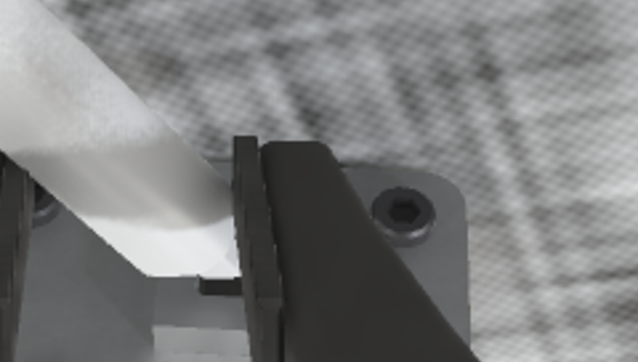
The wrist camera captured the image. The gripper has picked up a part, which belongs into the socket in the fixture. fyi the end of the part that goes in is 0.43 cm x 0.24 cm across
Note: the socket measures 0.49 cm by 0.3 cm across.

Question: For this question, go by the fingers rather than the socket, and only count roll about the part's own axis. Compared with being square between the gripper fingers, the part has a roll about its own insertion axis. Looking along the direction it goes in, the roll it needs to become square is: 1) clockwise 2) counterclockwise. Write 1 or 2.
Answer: 2
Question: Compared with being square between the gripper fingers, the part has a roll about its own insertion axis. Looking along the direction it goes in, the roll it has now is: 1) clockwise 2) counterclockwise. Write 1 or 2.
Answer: 1
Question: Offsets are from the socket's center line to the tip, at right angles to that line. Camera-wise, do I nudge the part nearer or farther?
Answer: farther
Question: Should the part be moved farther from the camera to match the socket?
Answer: Yes
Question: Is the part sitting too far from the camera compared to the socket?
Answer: No
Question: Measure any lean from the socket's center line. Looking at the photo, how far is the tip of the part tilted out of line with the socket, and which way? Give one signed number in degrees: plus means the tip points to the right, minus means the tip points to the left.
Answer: 32°
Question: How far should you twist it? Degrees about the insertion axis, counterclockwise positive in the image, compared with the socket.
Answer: +15
